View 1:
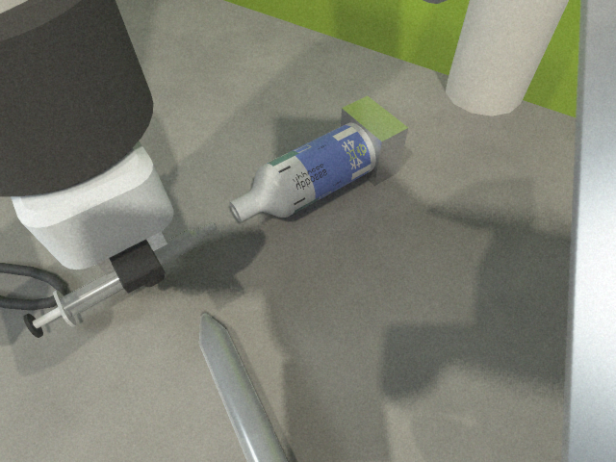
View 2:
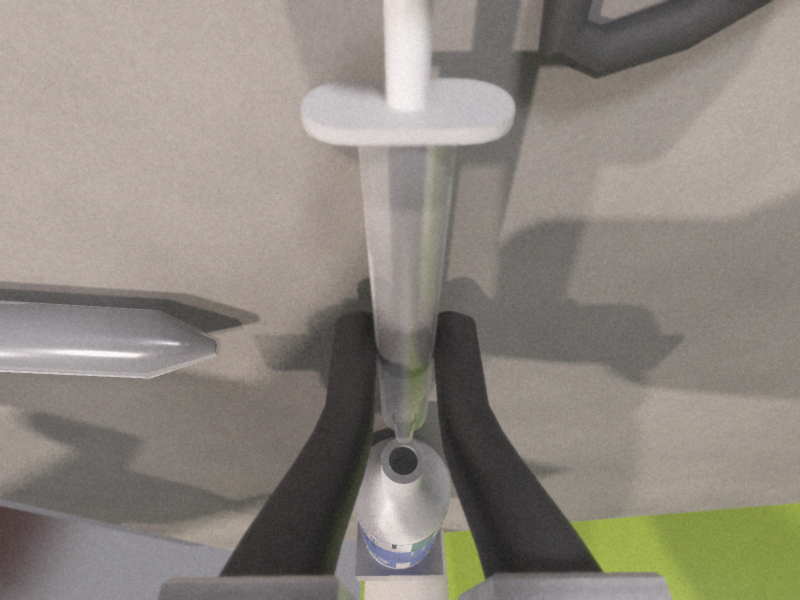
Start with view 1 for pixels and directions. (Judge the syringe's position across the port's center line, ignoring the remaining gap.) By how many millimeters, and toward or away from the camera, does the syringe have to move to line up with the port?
1.6 mm toward the camera.

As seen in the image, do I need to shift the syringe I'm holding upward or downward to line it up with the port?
upward

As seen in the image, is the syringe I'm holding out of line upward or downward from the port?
downward

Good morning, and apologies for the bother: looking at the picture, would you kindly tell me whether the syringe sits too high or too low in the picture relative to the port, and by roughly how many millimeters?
Too low, by 1.3 mm
